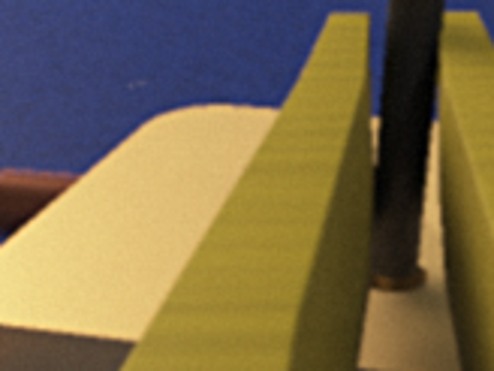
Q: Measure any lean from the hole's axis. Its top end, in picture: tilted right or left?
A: right
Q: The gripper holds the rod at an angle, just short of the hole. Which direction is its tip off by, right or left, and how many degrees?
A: Left, 6 degrees
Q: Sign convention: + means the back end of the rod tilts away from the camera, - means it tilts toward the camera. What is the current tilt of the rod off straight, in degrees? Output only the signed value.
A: -4
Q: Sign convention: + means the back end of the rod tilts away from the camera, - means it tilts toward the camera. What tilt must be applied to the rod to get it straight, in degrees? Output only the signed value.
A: +4
